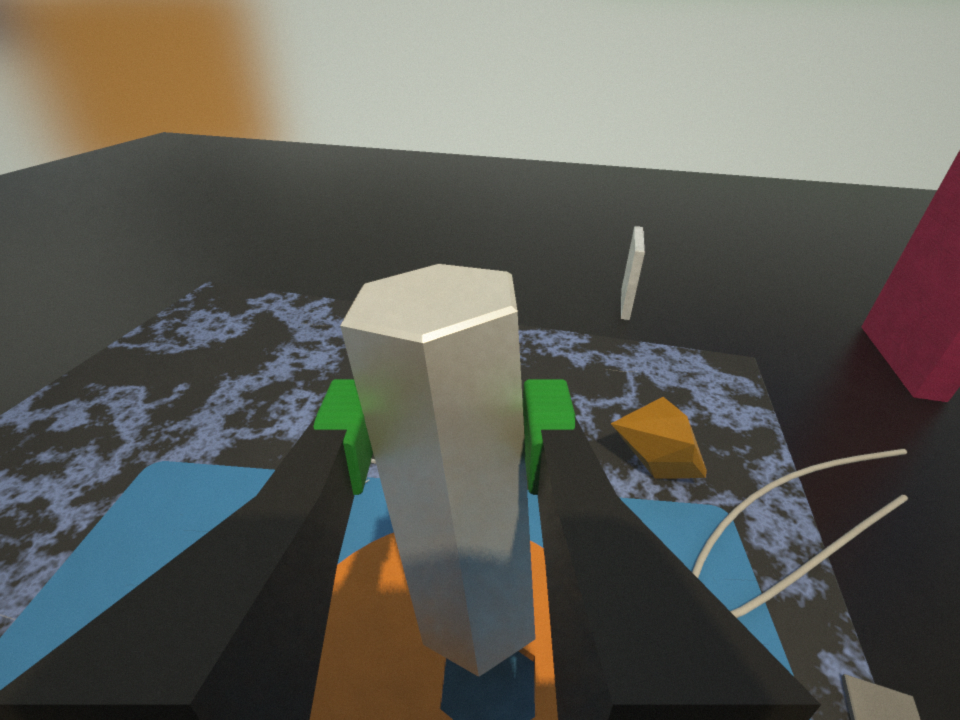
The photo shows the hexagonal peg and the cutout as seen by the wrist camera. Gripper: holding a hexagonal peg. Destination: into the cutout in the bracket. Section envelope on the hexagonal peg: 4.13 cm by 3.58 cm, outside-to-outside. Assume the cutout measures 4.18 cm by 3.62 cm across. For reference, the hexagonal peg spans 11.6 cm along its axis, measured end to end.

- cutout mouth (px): (489, 681)
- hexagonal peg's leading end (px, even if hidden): (479, 613)
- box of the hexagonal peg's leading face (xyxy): [427, 565, 531, 670]
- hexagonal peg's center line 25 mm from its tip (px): (472, 564)
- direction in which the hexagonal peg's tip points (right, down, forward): [0.09, 0.86, 0.50]
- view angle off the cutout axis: 21°
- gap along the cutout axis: 47.6 mm
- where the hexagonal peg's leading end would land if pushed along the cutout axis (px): (477, 674)
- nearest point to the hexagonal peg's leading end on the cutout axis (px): (492, 620)
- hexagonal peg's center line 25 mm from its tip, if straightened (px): (480, 571)
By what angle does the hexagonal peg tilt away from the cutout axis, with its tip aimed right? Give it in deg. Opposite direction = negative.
6
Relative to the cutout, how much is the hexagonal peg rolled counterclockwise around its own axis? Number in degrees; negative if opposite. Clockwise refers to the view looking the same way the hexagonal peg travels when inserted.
4
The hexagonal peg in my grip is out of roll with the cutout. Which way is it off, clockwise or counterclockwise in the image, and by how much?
Counterclockwise, by 4°.
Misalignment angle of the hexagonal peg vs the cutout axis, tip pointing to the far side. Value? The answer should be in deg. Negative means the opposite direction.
-5
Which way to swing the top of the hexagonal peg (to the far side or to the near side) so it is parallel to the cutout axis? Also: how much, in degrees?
near side, 5°
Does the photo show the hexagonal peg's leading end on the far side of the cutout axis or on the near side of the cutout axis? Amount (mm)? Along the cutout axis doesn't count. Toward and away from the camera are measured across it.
far side, 2.1 mm
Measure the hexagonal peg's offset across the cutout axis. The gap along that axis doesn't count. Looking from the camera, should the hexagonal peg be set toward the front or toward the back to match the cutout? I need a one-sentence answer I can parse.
It should be set toward the front.
